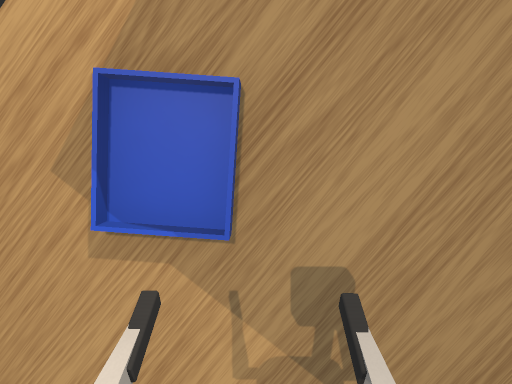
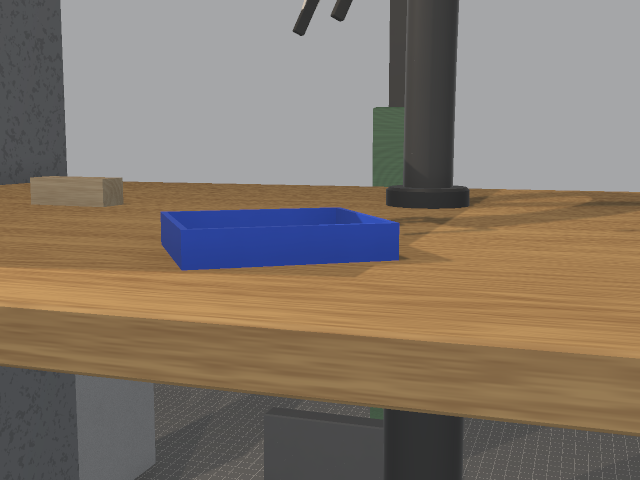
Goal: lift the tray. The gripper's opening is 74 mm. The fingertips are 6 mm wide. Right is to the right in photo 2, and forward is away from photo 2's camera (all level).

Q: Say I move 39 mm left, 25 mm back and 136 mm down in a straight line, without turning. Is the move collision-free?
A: Yes
